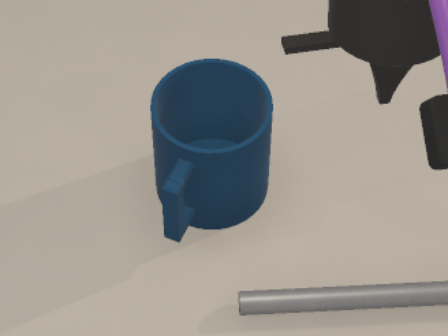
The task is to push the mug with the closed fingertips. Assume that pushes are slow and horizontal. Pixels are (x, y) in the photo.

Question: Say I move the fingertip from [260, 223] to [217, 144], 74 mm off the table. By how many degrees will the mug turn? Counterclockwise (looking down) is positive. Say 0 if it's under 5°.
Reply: 0
